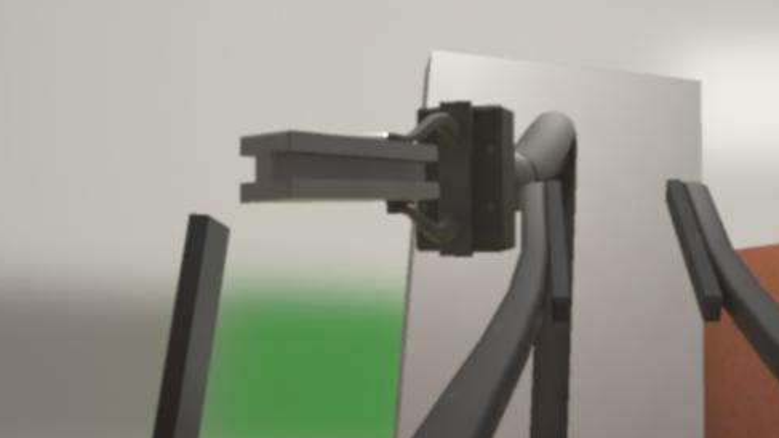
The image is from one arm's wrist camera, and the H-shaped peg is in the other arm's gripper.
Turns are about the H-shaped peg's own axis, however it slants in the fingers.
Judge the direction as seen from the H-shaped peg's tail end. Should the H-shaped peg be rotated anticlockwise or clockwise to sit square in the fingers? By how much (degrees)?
anticlockwise, 3°
